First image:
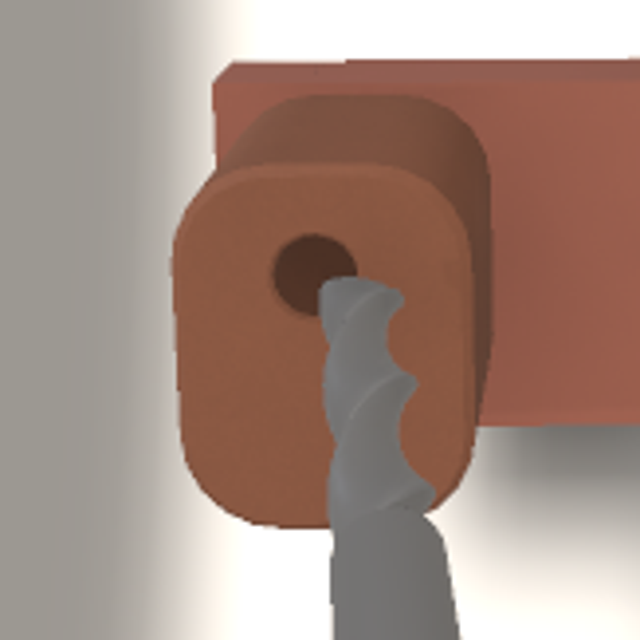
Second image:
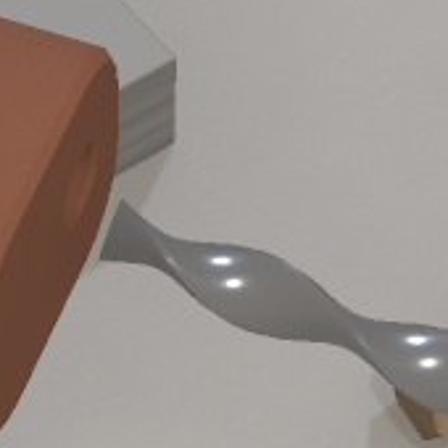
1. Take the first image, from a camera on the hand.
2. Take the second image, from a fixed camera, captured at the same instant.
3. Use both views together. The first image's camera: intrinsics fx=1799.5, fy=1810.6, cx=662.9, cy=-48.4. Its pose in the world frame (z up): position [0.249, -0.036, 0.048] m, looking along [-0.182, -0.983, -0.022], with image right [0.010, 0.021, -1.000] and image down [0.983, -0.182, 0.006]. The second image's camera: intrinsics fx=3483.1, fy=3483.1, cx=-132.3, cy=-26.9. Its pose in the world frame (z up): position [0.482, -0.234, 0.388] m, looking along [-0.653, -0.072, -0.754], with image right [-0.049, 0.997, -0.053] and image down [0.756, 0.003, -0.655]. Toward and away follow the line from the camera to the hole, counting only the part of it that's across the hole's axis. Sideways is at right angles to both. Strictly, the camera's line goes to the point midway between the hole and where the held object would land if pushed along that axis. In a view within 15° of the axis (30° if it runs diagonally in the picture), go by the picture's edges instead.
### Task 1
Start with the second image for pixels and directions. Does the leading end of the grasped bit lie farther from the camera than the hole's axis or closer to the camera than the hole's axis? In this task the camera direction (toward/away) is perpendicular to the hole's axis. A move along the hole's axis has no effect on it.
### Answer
Farther

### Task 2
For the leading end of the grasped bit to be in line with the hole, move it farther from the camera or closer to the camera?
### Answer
Closer

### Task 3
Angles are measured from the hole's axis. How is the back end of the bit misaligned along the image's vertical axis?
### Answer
Tilted down

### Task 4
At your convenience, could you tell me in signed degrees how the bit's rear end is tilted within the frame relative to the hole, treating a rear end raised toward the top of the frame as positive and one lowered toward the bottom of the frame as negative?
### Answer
-5.6°

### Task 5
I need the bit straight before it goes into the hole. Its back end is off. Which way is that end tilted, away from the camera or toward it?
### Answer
Away from the camera.
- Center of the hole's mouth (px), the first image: (314, 277)
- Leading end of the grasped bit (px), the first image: (361, 296)
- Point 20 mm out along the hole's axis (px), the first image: (280, 349)
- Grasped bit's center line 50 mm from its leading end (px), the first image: (383, 516)
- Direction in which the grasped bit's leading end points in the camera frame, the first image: [-0.20, -0.17, 0.97]
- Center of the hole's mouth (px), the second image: (81, 184)
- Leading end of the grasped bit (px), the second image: (110, 229)
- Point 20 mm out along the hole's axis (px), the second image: (253, 237)
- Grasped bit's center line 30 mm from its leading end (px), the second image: (362, 336)
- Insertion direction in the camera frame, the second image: [-0.92, -0.27, 0.30]
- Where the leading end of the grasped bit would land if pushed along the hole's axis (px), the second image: (78, 220)
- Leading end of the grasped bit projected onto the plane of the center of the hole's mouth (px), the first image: (366, 283)
